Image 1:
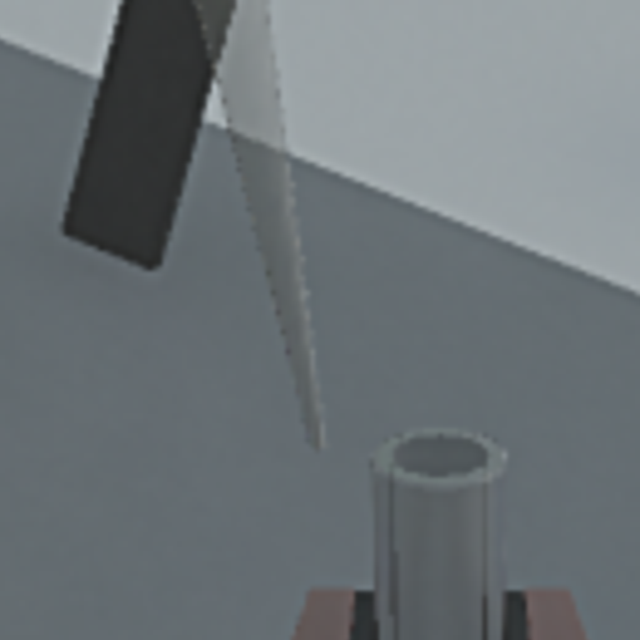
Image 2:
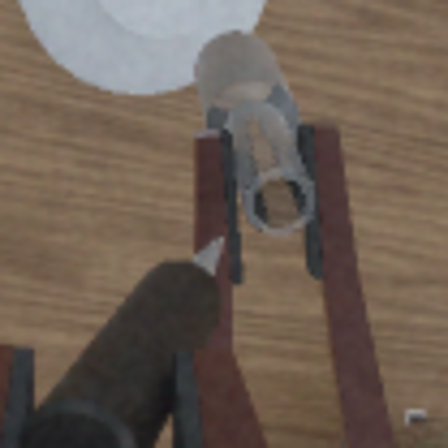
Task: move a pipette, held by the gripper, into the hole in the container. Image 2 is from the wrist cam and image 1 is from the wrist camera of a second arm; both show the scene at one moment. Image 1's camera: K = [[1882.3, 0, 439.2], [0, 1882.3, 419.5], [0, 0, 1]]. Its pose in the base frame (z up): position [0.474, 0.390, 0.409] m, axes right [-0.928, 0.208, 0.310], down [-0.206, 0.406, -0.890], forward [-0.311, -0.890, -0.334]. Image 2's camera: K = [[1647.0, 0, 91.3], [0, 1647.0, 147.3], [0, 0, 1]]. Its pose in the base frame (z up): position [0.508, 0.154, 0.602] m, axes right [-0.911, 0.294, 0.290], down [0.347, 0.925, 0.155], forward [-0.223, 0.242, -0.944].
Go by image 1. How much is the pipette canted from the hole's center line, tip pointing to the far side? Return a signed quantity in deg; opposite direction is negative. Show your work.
If it were straight, the pipette would be seen about 65° from end-on
It's seen about 74° from end-on
Its back end leans 74 - 65 = 9° to the far side, so its tip points to the near side
Final answer: -9

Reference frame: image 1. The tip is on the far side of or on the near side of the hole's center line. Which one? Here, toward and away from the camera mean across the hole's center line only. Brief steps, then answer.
Image 1: tip at (318, 446), hole at (439, 455)
Image 2: tip at (219, 240), hole at (279, 202)
Let g be the gap along the axis, d the offset away from image 1's camera, and s the offset to the right in image 1
s ≈ -10.8 mm
In image 1 it looks 0.7 mm out along the axis: 0.9 g + 0.43 d + 0.02 s = 0.7
In image 2 it looks 2.9 mm out along the axis: 0.3 g - 0.93 d + 0.2 s = 2.9
Solving: g = 3.1 mm, d = -4.4 mm
Final answer: Near side

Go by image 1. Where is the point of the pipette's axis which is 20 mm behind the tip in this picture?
(275, 224)

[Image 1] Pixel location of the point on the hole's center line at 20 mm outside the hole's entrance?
(439, 245)

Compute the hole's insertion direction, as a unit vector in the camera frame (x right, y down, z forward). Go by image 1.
[0.00, 0.91, 0.41]

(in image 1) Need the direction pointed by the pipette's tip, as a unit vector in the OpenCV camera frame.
[0.17, 0.95, 0.27]

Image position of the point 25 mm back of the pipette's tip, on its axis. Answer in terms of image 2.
(200, 269)

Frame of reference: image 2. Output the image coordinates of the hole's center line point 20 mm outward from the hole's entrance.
(291, 239)

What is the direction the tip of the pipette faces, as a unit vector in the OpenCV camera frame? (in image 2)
[0.19, -0.12, 0.97]

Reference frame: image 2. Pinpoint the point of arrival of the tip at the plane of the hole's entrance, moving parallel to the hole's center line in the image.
(218, 234)

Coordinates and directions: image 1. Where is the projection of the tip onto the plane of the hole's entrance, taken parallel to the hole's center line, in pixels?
(319, 478)

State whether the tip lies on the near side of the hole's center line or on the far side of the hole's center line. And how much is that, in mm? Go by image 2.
2.8 mm to the far side

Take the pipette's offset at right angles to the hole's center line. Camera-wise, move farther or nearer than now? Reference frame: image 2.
Nearer

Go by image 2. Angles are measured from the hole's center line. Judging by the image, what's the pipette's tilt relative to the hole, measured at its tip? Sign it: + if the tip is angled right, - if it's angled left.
8°
